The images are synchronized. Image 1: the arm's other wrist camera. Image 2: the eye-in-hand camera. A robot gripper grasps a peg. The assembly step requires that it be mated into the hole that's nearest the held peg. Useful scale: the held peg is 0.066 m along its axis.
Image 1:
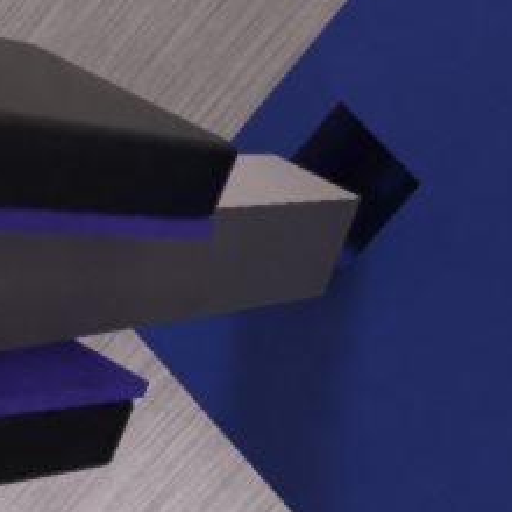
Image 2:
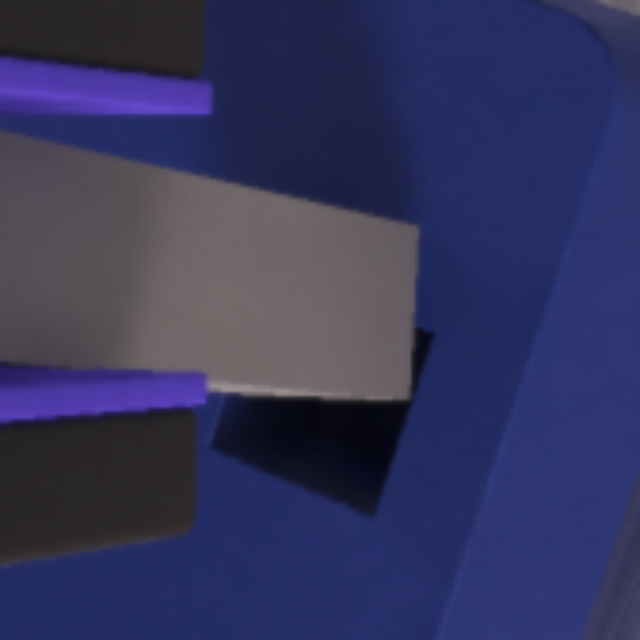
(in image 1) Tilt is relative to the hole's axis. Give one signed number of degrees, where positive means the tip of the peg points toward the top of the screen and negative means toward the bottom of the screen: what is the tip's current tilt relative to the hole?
5

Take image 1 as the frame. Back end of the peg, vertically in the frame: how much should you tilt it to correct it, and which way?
5°, up

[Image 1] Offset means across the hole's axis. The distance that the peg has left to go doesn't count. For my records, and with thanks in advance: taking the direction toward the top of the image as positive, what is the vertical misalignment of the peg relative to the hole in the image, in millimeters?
-4 mm

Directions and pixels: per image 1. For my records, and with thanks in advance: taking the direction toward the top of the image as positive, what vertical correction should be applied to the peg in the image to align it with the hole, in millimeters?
+4 mm

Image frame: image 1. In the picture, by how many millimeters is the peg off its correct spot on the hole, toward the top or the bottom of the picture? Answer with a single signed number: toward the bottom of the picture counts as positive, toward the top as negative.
+4 mm

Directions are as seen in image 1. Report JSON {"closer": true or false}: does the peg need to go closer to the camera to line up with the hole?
{"closer": true}

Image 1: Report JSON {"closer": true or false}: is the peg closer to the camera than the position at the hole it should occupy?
{"closer": false}

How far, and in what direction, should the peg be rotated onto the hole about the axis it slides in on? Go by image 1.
19 degrees clockwise
